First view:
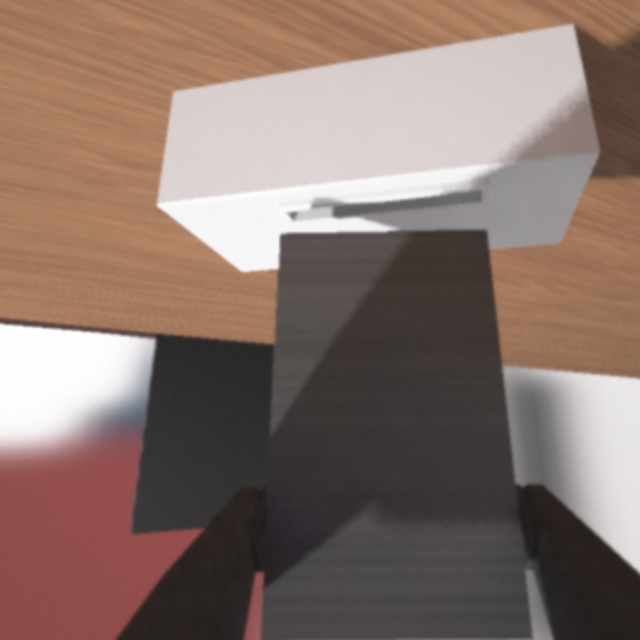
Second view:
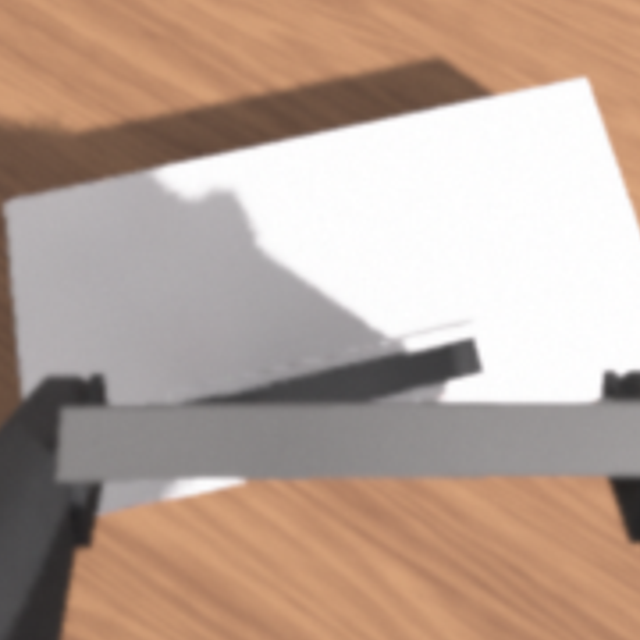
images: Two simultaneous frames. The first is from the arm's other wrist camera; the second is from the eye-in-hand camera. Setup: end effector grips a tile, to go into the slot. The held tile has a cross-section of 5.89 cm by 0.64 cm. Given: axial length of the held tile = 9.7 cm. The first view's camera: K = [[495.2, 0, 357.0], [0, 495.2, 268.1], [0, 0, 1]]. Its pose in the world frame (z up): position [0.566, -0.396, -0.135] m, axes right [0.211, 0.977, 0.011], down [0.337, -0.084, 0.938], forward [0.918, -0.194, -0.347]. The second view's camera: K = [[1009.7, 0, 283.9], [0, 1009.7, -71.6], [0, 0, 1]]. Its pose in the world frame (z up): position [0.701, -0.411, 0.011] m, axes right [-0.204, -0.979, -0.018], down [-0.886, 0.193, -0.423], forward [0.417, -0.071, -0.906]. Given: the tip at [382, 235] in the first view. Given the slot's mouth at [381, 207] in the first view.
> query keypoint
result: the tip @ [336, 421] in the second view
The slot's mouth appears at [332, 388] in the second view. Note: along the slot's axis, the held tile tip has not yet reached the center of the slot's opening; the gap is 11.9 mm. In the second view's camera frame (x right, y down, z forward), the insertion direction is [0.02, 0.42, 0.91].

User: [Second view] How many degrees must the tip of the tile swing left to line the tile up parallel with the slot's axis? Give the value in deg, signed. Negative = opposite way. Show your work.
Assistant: Tip at [336, 421]
50 mm back along its center line: [346, 428]
If it were straight, that would be at [346, 428]
The difference has a component of 0.0 px right
At about 7.26 px/mm, that's 0.0 / 7.26 = 0.0 mm
Its rear end leans asin(0.0 / 50) = 0° that way
Answer: 0
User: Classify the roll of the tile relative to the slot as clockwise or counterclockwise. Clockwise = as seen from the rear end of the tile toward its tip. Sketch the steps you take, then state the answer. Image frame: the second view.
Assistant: Across its tip, its midline runs from [335, 401] to [336, 440]
Matched to the slot, that would run from [332, 402] to [340, 440]
So it's rolled about 11° clockwise
Answer: clockwise
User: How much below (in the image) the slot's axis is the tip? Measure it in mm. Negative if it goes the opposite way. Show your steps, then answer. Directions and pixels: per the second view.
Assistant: Tip at [336, 421], slot at [332, 388]
Gap along the axis ≈ 11.9 mm
Pushed straight in, it lands at [334, 419]
Its miss has a component of 31.6 px down in the image
Scale that way ≈ 5.68 px/mm
Offset = 31.6 / 5.68 = 5.6 mm
Answer: +5.6
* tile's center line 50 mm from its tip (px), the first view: [388, 414]
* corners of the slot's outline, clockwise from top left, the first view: [285, 212], [481, 190], [480, 201], [293, 222]
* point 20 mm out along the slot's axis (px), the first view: [383, 267]
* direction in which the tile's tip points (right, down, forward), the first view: [-0.01, -0.94, 0.35]
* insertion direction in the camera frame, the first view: [-0.01, -0.94, 0.35]
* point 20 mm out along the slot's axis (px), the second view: [335, 387]
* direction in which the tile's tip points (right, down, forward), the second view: [0.02, 0.42, 0.91]
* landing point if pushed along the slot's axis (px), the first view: [381, 198]
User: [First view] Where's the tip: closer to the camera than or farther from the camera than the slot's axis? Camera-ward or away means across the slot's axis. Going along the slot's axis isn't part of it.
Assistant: closer
